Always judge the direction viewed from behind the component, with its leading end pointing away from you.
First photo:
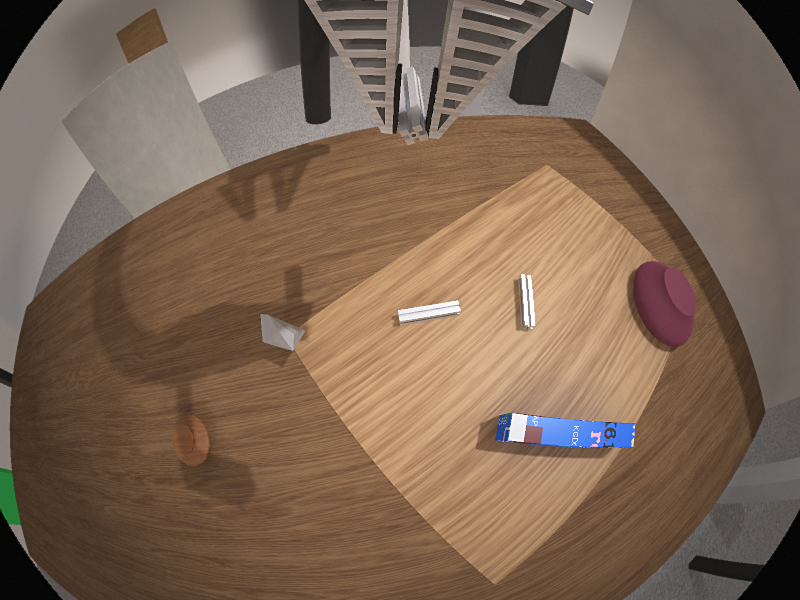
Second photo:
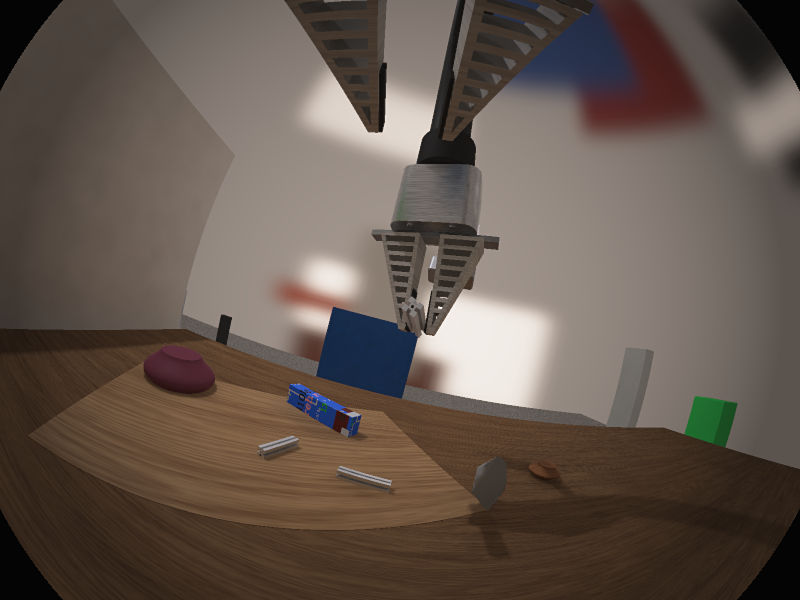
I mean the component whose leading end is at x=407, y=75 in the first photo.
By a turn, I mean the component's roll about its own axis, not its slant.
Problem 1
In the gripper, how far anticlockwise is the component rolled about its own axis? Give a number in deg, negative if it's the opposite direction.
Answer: 27

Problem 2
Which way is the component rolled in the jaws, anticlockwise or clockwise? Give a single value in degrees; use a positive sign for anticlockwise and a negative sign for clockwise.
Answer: 27

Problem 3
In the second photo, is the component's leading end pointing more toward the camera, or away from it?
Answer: toward
